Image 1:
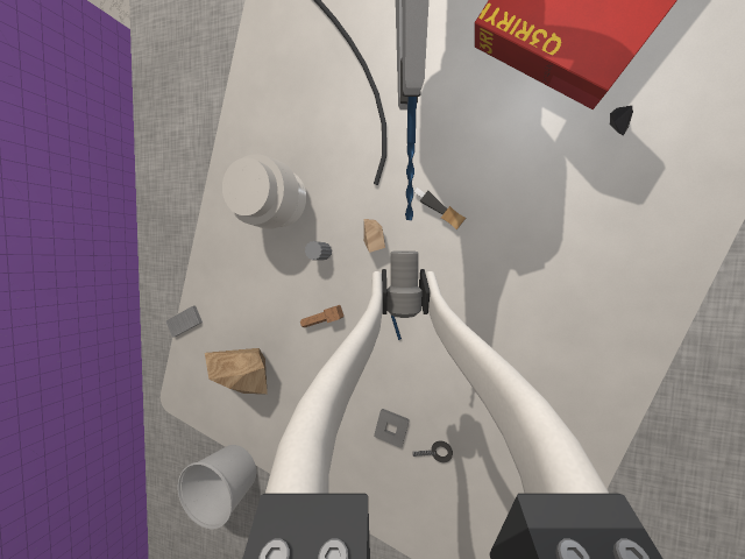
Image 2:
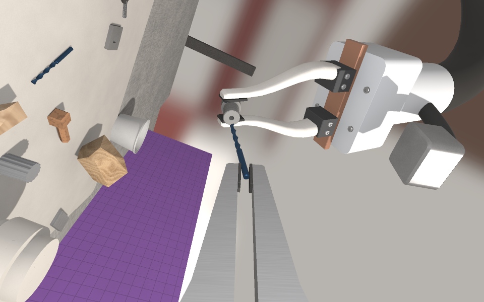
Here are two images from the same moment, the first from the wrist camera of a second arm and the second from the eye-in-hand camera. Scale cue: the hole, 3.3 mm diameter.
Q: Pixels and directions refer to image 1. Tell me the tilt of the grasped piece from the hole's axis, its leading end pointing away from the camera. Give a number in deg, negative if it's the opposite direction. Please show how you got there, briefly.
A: If it were straight, the grasped piece would be seen about 92° from end-on
It's seen about 85° from end-on
Its back end leans 92 - 85 = 7° toward the camera, so its leading end points away from the camera
Answer: 7
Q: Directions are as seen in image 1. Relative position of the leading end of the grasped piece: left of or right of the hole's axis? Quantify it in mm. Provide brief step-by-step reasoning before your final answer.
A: Leading end at [409, 220], hole at [404, 251]
Gap along the axis ≈ 11.9 mm
Pushed straight in, it lands at [408, 251]
Its miss has a component of 4.0 px right
Scale that way ≈ 2.61 px/mm
Offset = 4.0 / 2.61 = 1.5 mm
Answer: Right, 1.5 mm
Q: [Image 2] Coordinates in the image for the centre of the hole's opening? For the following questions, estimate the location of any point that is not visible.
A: [231, 118]
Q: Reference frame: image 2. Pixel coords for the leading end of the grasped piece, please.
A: [231, 125]
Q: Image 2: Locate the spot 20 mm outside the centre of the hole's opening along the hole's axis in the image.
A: [232, 134]
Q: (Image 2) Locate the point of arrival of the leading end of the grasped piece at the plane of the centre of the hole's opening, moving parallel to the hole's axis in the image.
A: [231, 115]
